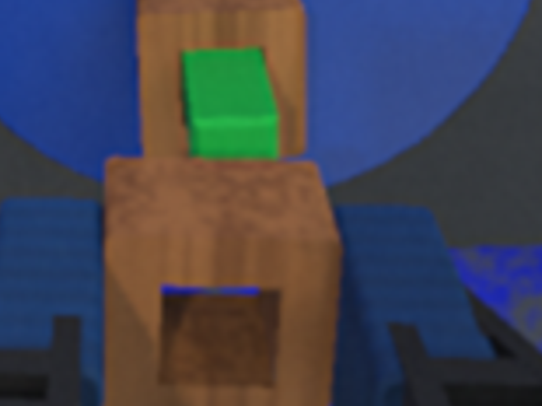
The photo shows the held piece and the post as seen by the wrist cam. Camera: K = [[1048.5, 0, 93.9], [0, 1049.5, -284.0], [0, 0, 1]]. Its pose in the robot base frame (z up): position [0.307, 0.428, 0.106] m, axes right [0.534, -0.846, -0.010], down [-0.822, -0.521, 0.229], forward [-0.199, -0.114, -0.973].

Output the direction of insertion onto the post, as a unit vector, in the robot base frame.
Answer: [0.00, 0.00, -1.00]

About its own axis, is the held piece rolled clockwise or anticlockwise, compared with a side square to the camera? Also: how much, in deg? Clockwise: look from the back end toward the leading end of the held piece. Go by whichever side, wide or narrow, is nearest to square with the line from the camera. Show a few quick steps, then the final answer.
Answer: Across its leading end, its midline runs from (103, 245) to (311, 250)
Square to the camera, that would run from (104, 259) to (310, 236)
So it's rolled about 9° clockwise
Final answer: clockwise, 9°

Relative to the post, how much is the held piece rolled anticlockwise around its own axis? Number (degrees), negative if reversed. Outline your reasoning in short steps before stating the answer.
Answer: Across its leading end, its midline runs from (103, 245) to (311, 250)
Matched to the post, that would run from (103, 251) to (311, 244)
So it's rolled about 4° clockwise
Final answer: -4

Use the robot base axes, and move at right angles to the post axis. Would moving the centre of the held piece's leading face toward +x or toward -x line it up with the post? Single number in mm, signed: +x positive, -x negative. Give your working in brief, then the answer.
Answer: Move to the right ≈ 4.9 mm, along [0.67, -0.75, 0.00]
Move away from the viewer ≈ 0.7 mm, along [-0.75, -0.67, 0.00]
x: 4.9 × 0.67 + 0.7 × -0.75 = 2.8 mm
Final answer: +2.8

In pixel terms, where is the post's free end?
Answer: (236, 159)

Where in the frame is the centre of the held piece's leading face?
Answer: (207, 248)

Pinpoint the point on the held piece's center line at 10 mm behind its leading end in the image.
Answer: (216, 322)

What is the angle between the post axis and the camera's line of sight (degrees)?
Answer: 37°

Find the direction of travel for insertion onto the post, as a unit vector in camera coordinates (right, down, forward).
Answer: [0.01, -0.23, 0.97]

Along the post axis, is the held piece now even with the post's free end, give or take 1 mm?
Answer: no

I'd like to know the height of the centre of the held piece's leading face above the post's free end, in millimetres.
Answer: 14.7 mm

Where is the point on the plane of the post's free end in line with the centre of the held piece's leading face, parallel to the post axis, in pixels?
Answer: (195, 159)
